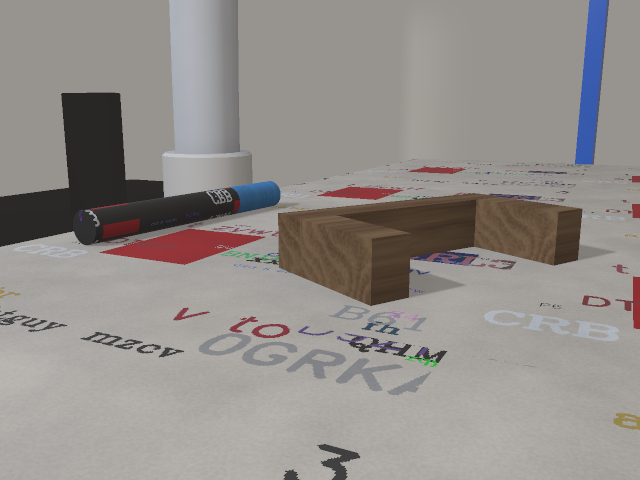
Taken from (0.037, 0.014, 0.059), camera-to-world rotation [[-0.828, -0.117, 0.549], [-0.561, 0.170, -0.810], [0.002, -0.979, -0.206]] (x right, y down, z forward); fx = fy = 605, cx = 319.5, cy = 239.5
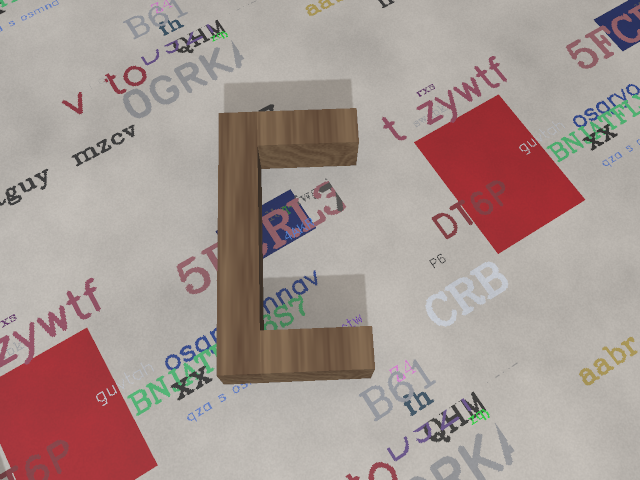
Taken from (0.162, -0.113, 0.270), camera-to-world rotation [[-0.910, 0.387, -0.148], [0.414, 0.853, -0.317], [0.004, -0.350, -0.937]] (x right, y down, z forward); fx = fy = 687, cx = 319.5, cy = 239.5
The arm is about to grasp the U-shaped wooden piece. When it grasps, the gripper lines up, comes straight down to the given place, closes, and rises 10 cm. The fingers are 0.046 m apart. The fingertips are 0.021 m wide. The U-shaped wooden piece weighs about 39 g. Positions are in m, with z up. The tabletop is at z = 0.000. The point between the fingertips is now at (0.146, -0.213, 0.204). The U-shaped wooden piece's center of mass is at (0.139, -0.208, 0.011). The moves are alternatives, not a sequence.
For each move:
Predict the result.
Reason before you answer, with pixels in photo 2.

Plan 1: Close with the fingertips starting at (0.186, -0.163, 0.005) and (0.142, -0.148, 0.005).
Open fingertips: (206, 397) and (326, 384)
Their height above the table: 0.005 m
Way in: a finger hits the U-shaped wooden piece at (327, 370).
Answer: A finger hits the U-shaped wooden piece on the way in.

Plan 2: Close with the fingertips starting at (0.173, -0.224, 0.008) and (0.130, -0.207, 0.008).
Open fingertips: (179, 244) and (293, 238)
Their height above the table: 0.008 m
Way in: clear.
The fingers overlap it by 0.013 m from their tips.
Width at the pads: 0.015 m
Once gripped, the pads press on it head-on.
Weight: about 39 g
Center of mass: (271, 242), 0.012 m horizontally from the middle of where it's gripped
The pads can hold that.
Answer: It's held firmly, and lifts cleanly.

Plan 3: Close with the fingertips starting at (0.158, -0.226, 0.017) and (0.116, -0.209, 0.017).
Open fingertips: (208, 217) and (323, 211)
Their height above the table: 0.017 m
Way in: clear.
The fingers overlap it by 0.004 m from their tips.
Width at the pads: 0.015 m
Once gripped, the pads press on it head-on.
Weight: about 39 g
Center of mass: (271, 242), 0.015 m horizontally from the middle of where it's gripped
The pads can hold that.
Answer: It's held firmly, and lifts cleanly.
